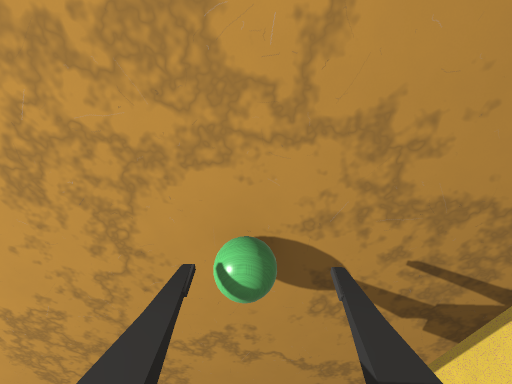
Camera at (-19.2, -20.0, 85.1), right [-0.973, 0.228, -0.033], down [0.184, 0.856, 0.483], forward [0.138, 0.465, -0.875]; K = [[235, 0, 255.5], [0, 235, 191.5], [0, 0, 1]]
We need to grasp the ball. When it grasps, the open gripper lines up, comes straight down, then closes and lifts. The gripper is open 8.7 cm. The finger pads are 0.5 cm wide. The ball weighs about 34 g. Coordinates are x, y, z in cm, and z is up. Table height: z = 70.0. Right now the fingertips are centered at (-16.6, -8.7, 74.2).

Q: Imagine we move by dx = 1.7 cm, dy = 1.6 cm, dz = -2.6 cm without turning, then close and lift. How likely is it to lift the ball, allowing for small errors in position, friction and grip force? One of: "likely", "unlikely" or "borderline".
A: likely
